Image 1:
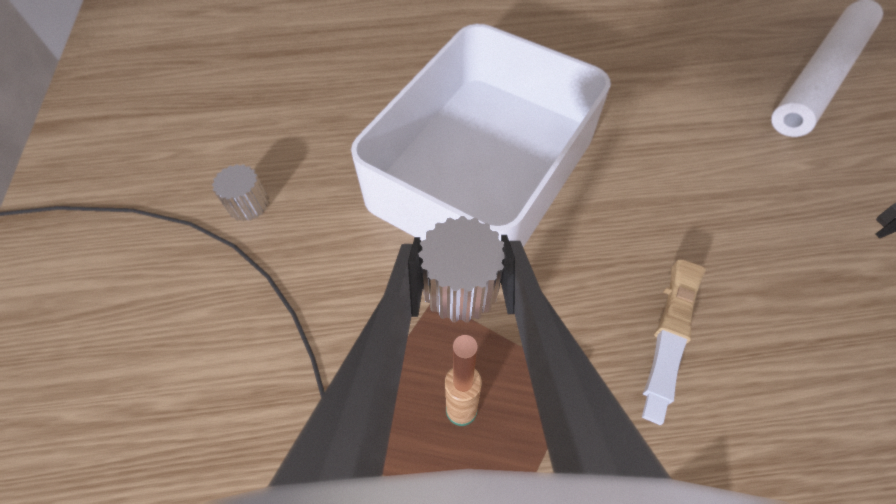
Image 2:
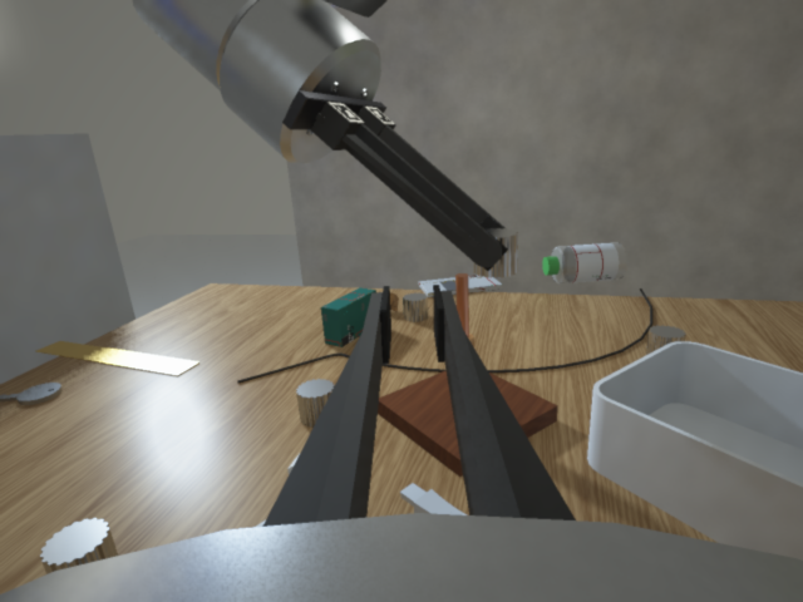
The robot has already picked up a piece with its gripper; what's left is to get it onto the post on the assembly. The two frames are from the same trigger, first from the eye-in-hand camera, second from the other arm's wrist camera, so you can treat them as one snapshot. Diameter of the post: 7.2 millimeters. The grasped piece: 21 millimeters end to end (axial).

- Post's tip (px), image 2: (462, 275)
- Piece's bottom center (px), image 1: (460, 286)
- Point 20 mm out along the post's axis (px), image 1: (466, 320)
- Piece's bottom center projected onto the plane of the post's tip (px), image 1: (460, 290)
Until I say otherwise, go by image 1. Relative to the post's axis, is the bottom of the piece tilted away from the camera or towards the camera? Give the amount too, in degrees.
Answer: 0°
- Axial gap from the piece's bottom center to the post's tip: 2.8 mm
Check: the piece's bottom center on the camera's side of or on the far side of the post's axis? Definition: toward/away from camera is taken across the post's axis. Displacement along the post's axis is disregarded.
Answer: Far side
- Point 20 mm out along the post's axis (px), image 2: (461, 239)
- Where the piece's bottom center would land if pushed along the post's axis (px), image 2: (494, 276)
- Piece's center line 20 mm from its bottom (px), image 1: (462, 254)
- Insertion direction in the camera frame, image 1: [0.01, 0.50, 0.86]
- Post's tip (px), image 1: (465, 346)
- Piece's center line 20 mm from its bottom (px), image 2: (495, 235)
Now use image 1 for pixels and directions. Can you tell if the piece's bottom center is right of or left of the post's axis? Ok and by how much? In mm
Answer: Left, 2.1 mm
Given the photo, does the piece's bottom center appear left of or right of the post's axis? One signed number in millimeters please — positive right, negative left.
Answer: -2.1
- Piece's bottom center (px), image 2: (495, 271)
